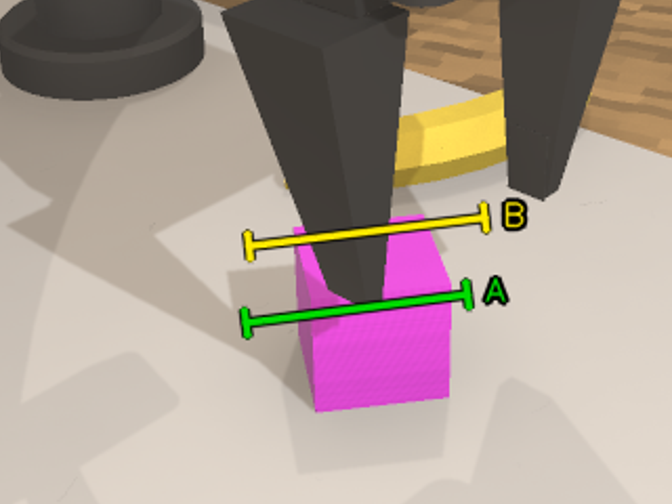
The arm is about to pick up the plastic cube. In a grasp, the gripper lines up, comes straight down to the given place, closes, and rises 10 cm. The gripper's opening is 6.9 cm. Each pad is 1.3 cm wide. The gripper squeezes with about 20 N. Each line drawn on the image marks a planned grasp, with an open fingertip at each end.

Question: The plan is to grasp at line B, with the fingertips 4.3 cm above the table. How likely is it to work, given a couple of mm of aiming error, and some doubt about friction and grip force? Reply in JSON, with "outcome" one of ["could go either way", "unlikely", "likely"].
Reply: {"outcome": "unlikely"}
